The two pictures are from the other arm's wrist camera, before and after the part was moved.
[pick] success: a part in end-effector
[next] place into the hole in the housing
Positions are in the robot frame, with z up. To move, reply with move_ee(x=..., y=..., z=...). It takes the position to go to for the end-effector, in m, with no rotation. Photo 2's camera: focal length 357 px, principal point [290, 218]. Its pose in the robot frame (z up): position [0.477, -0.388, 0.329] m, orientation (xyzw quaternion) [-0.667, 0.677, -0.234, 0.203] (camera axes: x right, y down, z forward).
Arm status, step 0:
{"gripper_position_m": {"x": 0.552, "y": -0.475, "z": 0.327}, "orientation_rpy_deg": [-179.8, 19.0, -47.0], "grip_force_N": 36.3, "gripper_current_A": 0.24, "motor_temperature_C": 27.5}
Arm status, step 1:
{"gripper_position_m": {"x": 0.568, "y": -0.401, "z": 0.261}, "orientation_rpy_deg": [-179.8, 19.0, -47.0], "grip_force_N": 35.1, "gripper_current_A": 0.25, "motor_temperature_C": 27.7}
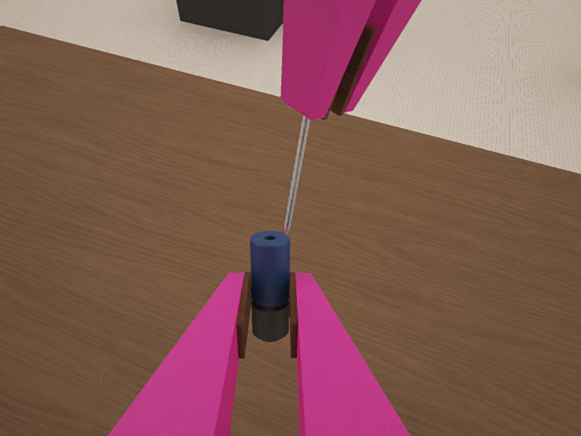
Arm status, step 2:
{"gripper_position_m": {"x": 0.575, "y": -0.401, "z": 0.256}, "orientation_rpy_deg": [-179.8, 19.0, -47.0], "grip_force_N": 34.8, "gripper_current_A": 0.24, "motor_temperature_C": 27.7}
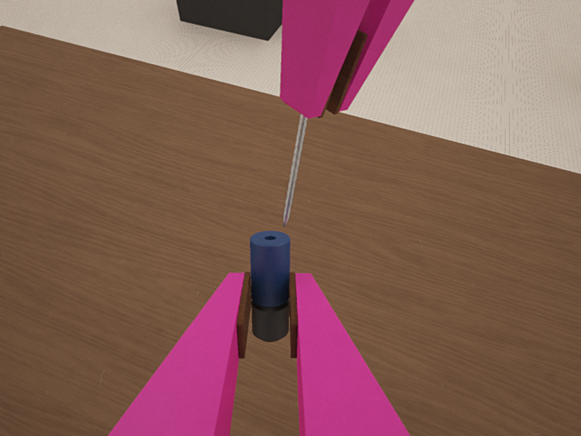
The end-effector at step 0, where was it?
{"x": 0.552, "y": -0.475, "z": 0.327}

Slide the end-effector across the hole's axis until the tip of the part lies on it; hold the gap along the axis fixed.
move_ee(x=0.571, y=-0.396, z=0.259)

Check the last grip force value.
34.8 N
